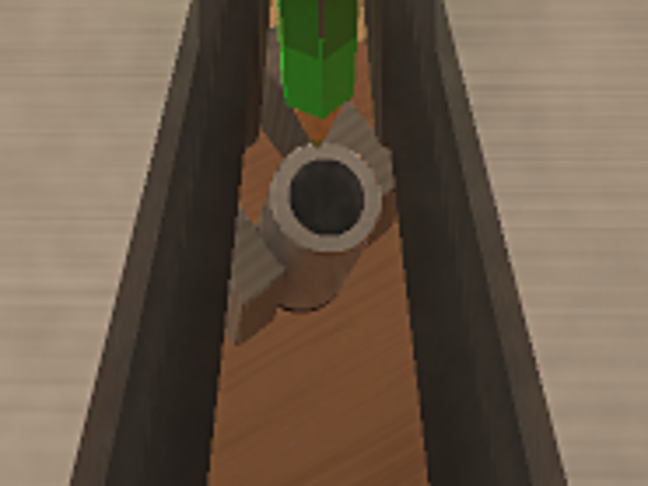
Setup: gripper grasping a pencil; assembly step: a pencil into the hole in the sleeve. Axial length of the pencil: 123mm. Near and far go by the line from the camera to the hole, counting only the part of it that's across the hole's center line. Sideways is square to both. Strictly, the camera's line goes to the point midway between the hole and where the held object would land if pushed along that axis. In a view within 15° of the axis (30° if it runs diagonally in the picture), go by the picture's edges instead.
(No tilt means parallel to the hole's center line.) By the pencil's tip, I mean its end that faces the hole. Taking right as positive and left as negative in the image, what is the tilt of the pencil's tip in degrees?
7°
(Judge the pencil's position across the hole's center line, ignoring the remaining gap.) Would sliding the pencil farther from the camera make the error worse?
Yes
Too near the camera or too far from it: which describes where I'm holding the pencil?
Too far from it.
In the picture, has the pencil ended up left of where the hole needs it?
Yes
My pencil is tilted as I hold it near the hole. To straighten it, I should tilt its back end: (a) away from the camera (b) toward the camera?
a
